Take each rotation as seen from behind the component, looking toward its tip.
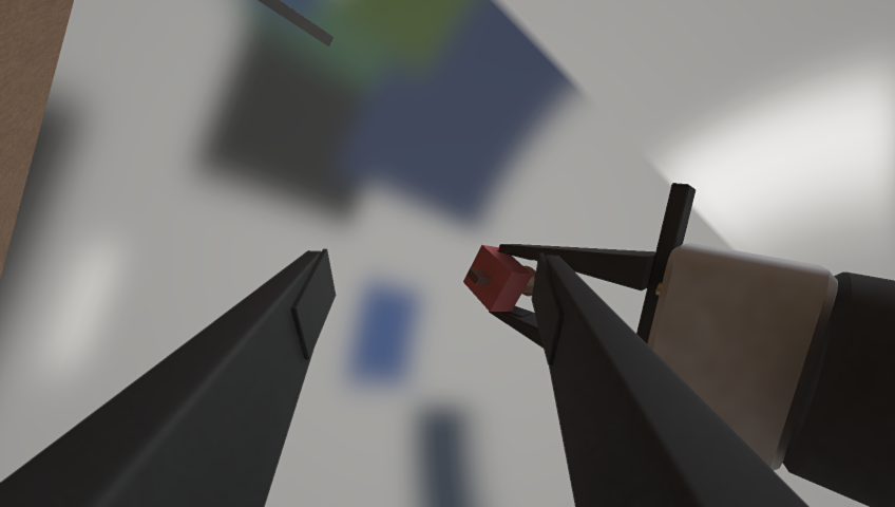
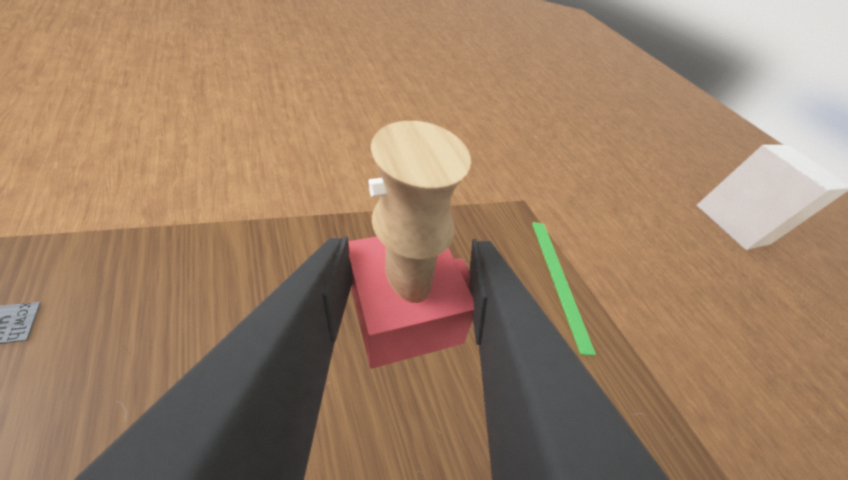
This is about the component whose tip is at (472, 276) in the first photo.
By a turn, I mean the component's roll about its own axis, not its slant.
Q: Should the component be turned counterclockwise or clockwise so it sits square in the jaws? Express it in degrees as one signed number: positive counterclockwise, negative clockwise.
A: -19.6
